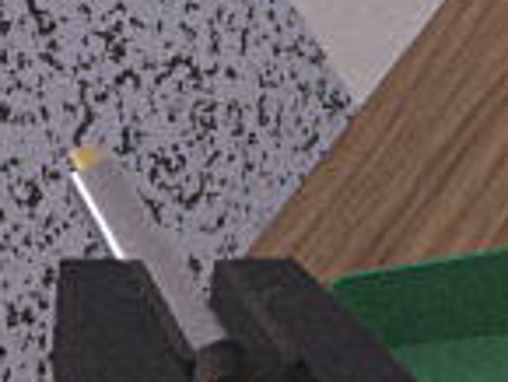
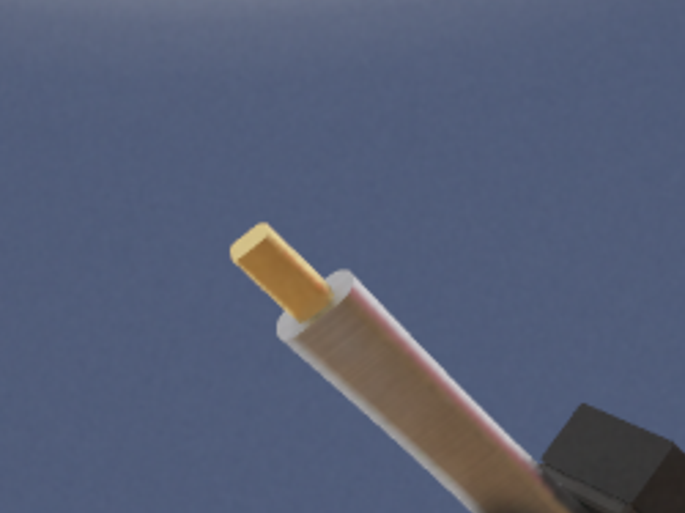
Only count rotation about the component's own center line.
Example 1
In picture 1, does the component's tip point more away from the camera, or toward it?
away
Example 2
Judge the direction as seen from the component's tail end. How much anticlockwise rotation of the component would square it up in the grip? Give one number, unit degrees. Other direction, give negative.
-27
